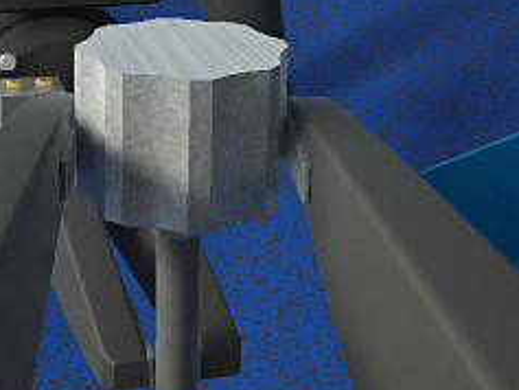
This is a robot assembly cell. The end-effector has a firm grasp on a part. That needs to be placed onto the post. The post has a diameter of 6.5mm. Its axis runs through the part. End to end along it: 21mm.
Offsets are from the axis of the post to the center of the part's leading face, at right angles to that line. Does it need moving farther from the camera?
Yes.

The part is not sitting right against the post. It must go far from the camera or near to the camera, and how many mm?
Far from the camera, by 1.3 mm.
